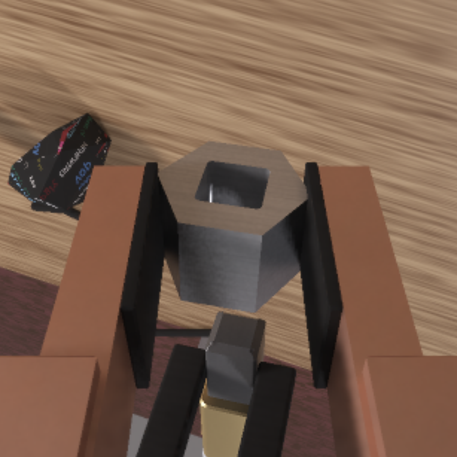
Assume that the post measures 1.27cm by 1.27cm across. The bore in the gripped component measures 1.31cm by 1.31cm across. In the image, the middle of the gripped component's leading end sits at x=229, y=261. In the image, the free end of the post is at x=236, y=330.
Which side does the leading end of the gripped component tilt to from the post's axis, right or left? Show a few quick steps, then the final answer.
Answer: Leading end at x=229, y=261
20 mm back along its center line: x=233, y=191
If it were straight, that would be at x=229, y=192
The difference has a component of 3.5 px right
At about 5.01 px/mm, that's 3.5 / 5.01 = 0.7 mm
Its back end leans asin(0.7 / 20) = 2° that way, so its leading end points left
Answer: Left
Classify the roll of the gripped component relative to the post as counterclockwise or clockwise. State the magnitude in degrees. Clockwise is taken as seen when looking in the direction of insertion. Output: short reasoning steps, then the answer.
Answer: Across its leading end, its midline runs from x=166, y=251 to x=294, y=272
Matched to the post, that would run from x=167, y=249 to x=294, y=274
So it's rolled about 3° counterclockwise
Answer: 3 deg counterclockwise
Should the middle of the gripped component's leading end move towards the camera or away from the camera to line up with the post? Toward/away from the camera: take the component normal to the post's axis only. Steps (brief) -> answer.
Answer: Leading end at x=229, y=261, post at x=236, y=330
Gap along the axis ≈ 20.5 mm
Pushed straight on, it lands at x=229, y=319
Its miss has a component of 10.8 px away from the camera
Scale that way ≈ 3.27 px/mm
Offset = 10.8 / 3.27 = 3.3 mm
Answer: Towards
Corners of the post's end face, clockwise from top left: x=220, y=309, x=261, y=317, x=252, y=352, x=209, y=343
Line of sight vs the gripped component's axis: 44 deg
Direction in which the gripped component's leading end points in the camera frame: [-0.04, 0.73, 0.68]
